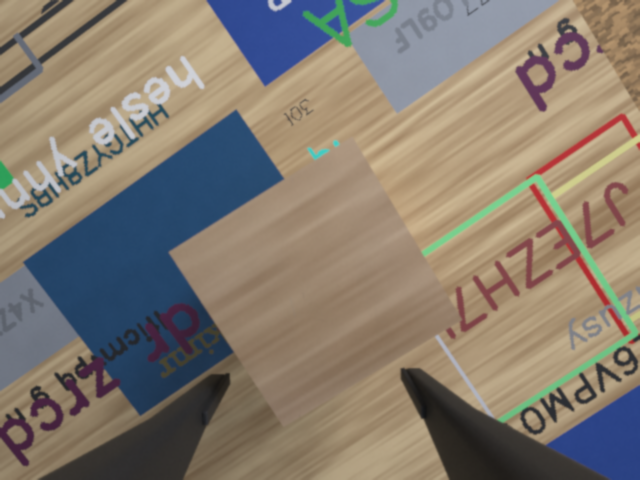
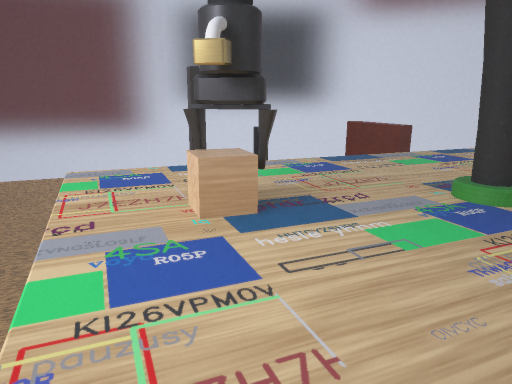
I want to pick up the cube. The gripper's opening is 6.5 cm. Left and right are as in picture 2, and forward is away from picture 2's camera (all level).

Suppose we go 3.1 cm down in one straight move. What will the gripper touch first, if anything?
Nothing
